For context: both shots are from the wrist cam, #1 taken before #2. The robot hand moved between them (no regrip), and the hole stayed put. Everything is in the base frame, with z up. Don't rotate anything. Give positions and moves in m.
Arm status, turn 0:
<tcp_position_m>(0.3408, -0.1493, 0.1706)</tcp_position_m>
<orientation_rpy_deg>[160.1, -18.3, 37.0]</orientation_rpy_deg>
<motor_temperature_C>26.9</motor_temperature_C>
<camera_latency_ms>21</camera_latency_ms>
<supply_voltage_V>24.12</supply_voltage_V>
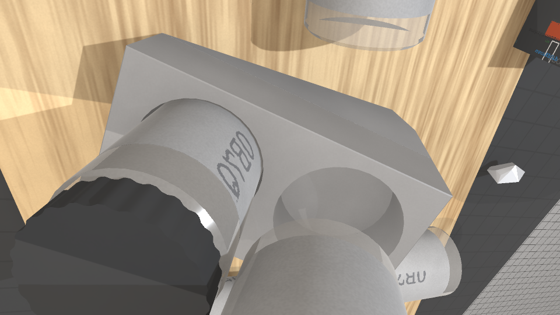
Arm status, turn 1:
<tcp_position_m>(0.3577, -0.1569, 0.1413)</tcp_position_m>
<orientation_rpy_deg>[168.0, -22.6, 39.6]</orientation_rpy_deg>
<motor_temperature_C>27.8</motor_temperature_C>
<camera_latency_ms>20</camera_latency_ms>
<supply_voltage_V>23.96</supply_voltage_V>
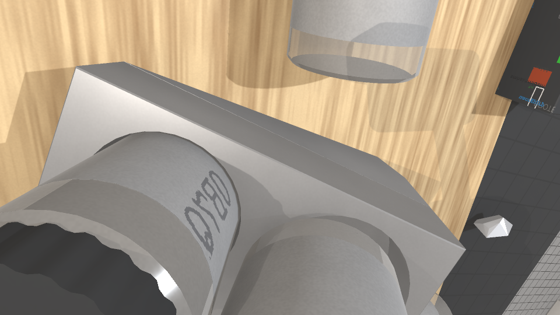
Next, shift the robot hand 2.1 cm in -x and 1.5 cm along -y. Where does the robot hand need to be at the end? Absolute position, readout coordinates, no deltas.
(0.3367, -0.1719, 0.1413)
